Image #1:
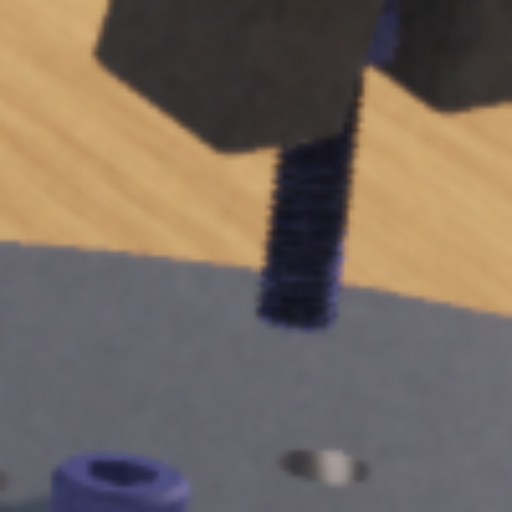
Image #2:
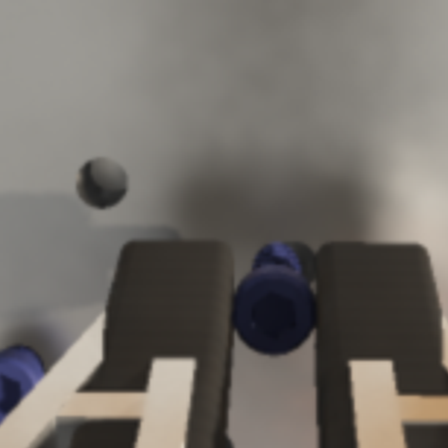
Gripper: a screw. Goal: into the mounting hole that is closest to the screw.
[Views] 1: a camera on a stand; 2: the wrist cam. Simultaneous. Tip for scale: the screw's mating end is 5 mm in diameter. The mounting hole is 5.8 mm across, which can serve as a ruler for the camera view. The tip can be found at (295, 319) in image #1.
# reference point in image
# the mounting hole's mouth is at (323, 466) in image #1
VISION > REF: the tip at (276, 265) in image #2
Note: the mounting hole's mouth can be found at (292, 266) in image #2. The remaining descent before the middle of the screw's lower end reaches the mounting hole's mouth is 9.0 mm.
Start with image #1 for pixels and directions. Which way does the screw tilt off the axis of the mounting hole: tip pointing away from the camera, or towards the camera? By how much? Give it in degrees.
0°
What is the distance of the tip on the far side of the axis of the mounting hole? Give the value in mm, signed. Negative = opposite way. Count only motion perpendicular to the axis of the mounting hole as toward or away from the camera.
0.0
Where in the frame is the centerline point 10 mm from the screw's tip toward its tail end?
(315, 158)
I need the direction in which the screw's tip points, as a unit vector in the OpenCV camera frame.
[-0.08, 0.92, 0.39]
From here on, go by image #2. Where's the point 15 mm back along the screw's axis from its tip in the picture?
(274, 300)
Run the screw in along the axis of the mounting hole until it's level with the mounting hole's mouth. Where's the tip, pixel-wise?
(276, 247)
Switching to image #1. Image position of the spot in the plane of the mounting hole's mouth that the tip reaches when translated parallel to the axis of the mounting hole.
(278, 460)
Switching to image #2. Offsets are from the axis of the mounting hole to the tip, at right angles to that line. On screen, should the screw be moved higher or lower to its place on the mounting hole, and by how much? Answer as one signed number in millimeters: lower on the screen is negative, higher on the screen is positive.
-2.1 mm
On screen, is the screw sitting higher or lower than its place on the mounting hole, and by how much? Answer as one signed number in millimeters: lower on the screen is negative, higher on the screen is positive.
+2.1 mm
